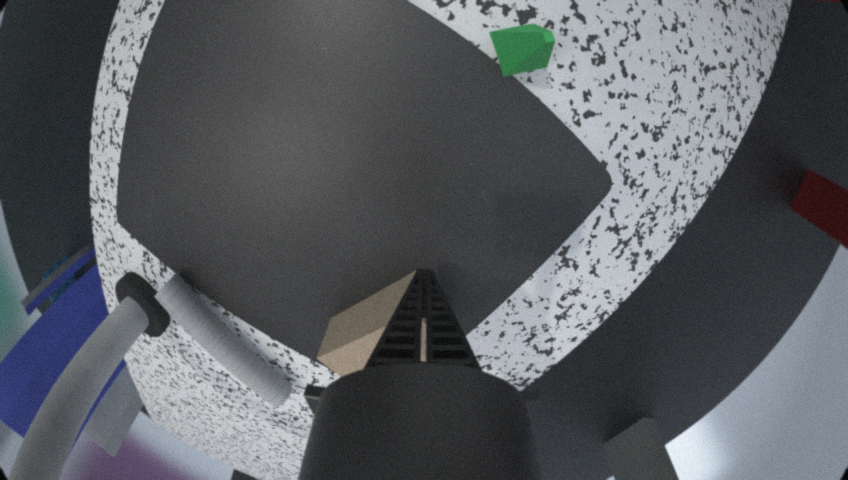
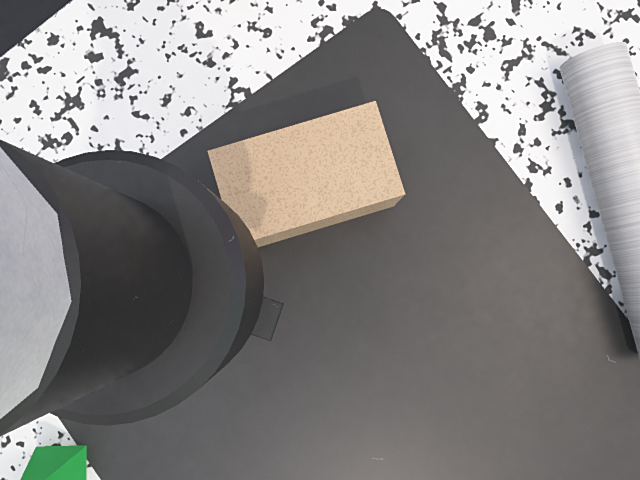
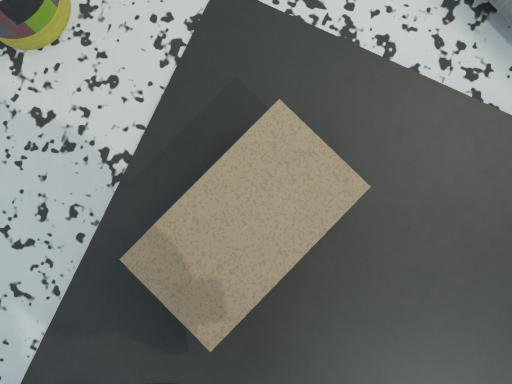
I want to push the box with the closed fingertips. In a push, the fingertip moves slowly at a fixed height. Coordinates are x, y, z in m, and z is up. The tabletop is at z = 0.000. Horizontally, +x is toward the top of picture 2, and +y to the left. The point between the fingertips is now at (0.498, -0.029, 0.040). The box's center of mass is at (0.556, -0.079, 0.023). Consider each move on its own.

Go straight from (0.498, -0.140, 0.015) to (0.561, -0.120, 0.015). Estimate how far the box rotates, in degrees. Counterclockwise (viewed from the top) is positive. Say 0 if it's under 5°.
27

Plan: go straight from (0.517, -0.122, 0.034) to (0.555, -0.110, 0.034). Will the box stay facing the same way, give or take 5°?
No.

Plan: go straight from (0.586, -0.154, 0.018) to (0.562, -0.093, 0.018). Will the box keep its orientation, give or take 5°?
Yes.
